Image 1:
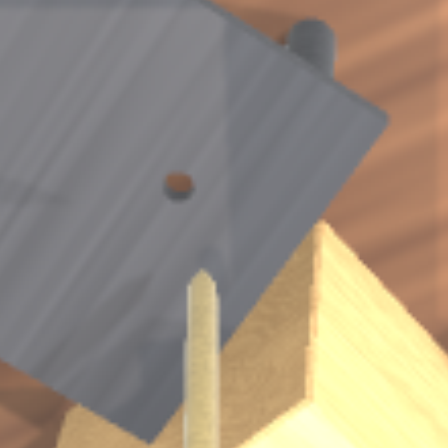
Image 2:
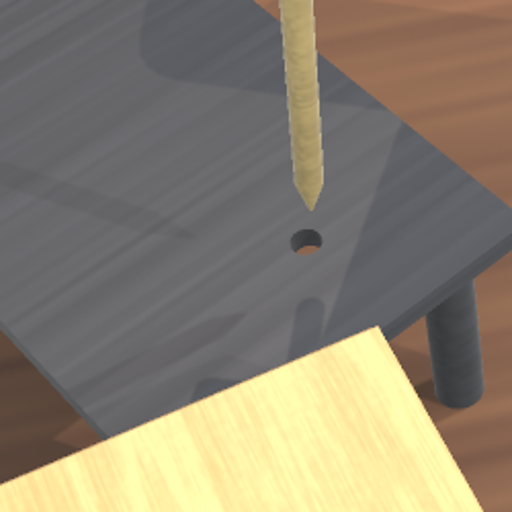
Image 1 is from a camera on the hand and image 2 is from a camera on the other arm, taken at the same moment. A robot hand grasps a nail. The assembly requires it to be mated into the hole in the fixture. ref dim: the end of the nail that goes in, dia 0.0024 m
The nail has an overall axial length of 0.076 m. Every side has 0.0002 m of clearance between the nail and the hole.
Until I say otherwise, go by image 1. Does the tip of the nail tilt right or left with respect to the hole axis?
left
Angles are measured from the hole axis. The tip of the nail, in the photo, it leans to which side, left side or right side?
left
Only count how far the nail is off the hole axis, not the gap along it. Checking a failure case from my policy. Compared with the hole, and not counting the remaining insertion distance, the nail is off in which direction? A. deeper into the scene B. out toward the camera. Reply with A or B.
A
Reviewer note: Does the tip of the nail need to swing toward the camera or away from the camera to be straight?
The tip needs to swing 2° toward the camera.
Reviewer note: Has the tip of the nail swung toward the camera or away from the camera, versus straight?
The tip has swung 2° away from the camera.
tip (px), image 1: (202, 270)
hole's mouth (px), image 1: (178, 187)
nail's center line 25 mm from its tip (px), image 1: (200, 421)
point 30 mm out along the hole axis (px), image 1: (137, 350)
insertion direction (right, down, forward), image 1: [0.03, -0.39, 0.92]
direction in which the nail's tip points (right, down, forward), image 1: [-0.05, -0.38, 0.92]
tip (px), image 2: (311, 209)
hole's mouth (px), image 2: (305, 241)
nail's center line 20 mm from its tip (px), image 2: (298, 38)
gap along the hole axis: 9.4 mm
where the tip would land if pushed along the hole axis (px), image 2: (324, 278)
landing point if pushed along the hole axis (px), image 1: (211, 224)
